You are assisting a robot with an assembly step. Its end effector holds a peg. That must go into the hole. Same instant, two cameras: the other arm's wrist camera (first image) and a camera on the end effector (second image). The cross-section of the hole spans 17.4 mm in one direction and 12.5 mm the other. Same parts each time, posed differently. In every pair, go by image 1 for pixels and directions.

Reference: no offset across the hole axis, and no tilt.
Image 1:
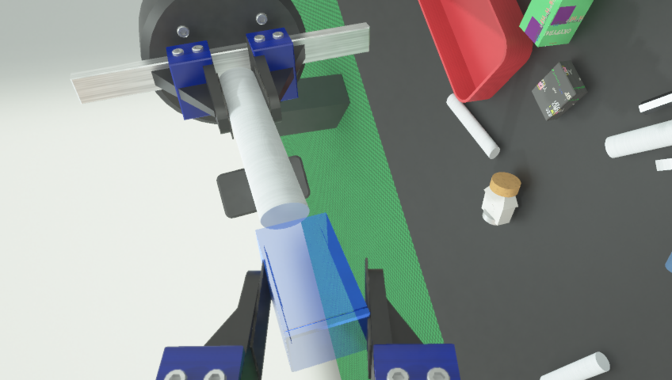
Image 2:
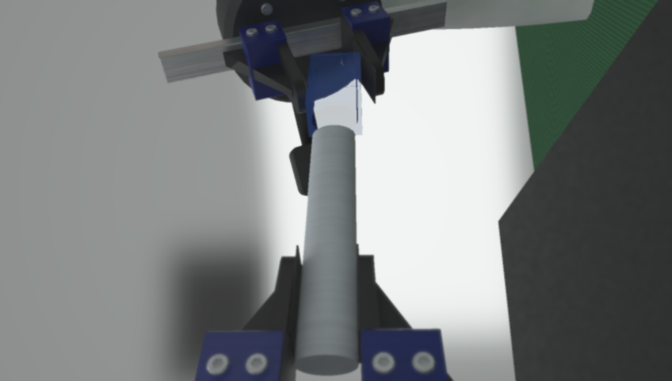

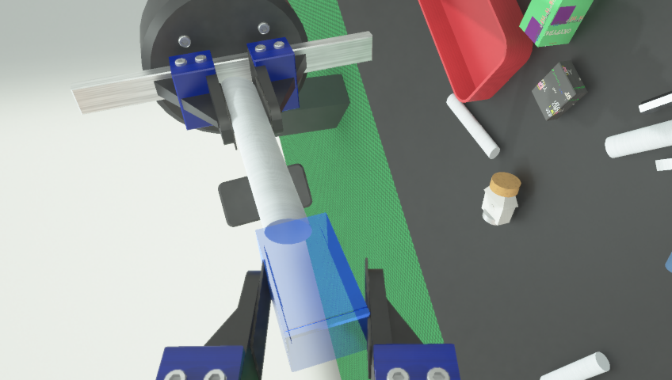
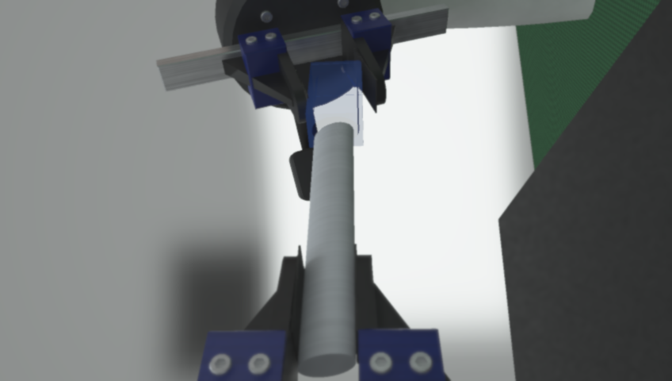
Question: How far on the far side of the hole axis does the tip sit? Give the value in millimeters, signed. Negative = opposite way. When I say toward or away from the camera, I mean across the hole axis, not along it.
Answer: 1.8
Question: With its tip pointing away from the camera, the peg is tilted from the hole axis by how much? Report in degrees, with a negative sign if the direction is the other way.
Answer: 0
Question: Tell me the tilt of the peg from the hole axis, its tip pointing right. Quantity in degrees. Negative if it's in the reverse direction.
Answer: 0
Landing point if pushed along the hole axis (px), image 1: (292, 244)
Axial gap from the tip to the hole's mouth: 5.2 mm

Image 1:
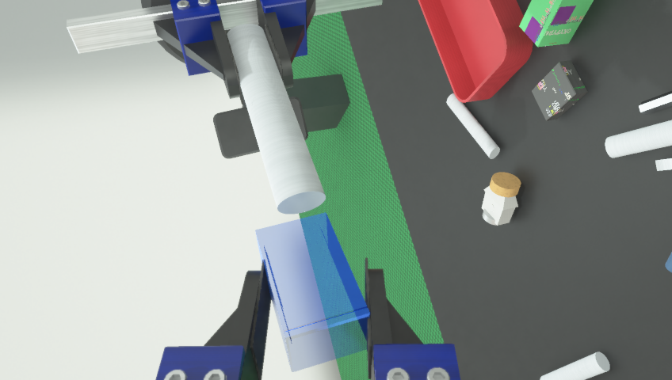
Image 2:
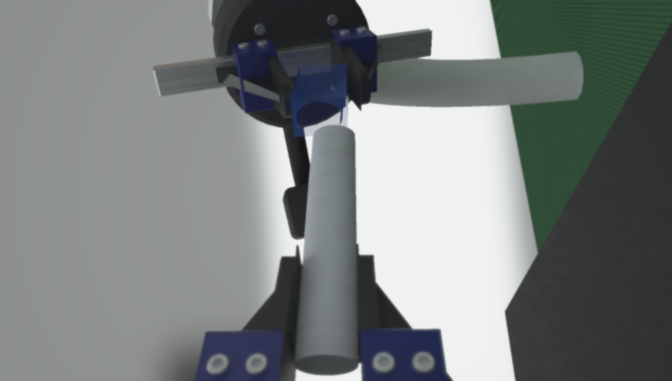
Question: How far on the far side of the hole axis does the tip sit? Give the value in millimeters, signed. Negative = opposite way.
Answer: -1.0
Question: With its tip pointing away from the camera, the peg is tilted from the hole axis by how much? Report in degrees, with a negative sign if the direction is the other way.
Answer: 11
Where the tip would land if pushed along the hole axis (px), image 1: (312, 229)
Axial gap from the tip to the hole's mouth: 11.9 mm
